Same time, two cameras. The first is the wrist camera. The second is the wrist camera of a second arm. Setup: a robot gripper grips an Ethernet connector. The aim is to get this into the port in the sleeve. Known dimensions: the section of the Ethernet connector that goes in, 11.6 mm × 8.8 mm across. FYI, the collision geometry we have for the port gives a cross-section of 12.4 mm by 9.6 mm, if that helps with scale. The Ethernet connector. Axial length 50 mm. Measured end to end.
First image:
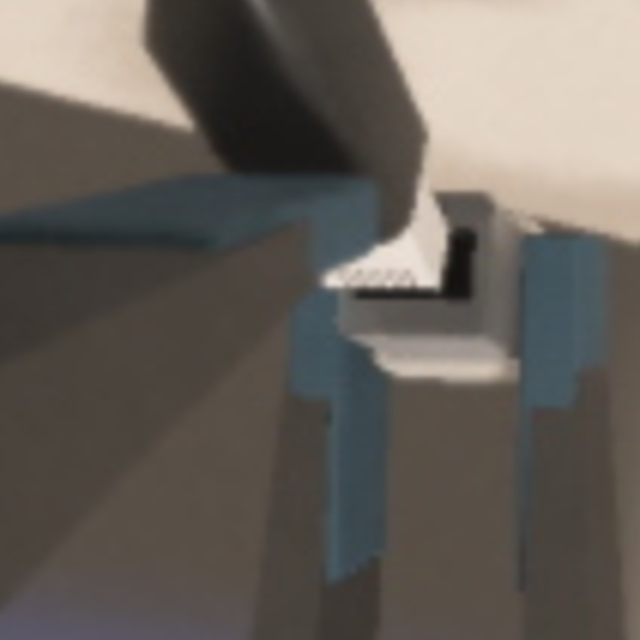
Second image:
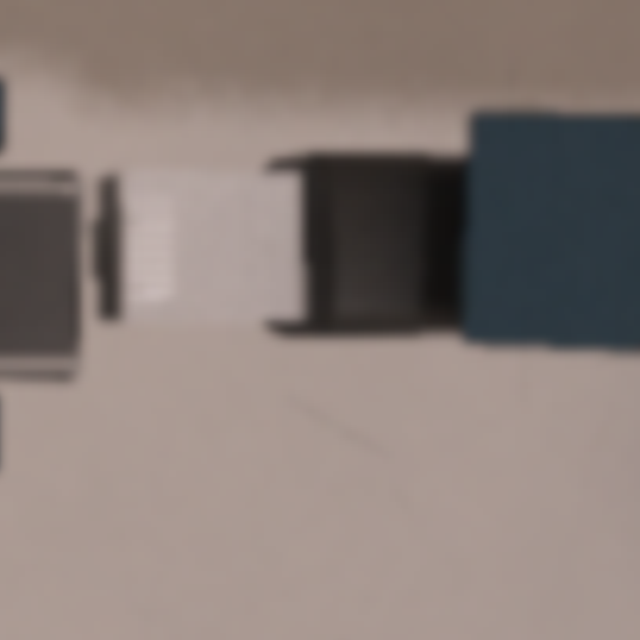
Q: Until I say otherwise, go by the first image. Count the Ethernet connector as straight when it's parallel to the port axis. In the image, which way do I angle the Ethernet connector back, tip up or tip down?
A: Tip up
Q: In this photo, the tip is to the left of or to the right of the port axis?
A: left
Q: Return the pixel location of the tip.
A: [388, 259]
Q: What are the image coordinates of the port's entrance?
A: [415, 263]
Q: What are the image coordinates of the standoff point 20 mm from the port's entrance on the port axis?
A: [357, 222]
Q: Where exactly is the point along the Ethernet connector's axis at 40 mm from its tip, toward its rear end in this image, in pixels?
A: [259, 18]
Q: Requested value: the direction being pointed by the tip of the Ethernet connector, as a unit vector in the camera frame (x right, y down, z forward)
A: [0.22, 0.60, 0.77]
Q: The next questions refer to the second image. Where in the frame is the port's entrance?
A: [78, 275]
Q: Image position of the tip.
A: [109, 248]
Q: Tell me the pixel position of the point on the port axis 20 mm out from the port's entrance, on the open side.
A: [338, 278]
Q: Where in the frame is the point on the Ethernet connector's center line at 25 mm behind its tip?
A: [400, 245]
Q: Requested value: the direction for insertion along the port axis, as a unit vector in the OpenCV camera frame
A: [-1.00, -0.01, -0.01]
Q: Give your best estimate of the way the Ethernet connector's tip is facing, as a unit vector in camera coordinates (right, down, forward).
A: [-0.94, 0.01, -0.33]
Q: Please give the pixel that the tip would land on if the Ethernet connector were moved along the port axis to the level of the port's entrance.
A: [79, 247]
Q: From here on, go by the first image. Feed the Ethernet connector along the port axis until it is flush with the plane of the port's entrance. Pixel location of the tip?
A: [394, 263]
